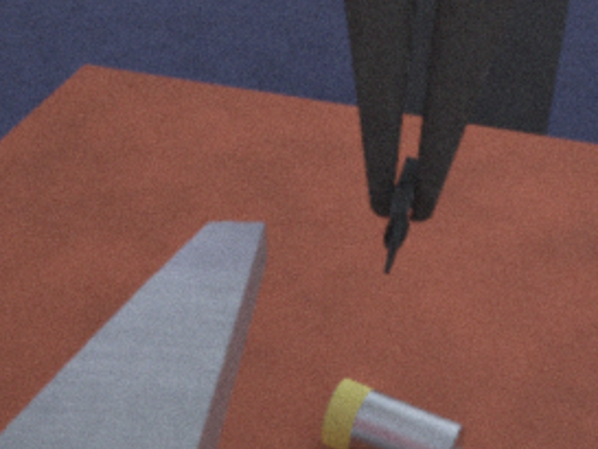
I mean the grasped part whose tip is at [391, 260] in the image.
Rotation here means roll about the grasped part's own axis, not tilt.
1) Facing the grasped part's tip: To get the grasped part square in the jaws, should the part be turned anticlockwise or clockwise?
Anticlockwise

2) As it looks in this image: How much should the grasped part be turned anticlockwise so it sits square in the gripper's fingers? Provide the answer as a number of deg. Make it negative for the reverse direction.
+12
